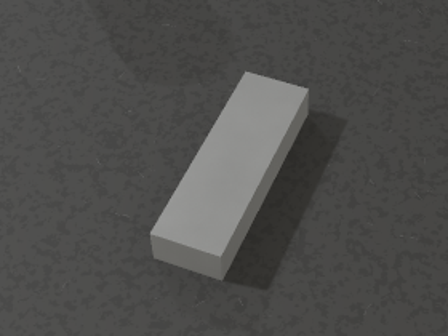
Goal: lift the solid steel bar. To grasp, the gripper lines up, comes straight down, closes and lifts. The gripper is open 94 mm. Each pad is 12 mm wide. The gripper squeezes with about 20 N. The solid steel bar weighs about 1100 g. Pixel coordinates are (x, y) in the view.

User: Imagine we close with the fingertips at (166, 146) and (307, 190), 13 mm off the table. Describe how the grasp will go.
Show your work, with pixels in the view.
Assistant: Way in: clear.
The fingers overlap it by 11 mm from their tips.
Width at the pads: 43 mm
Once gripped, the pads press on it head-on.
Weight: about 1100 g
Center of mass: (234, 169), 0 mm horizontally from the middle of where it's gripped
The pads can hold that.
Answer: It's held firmly, and lifts cleanly.
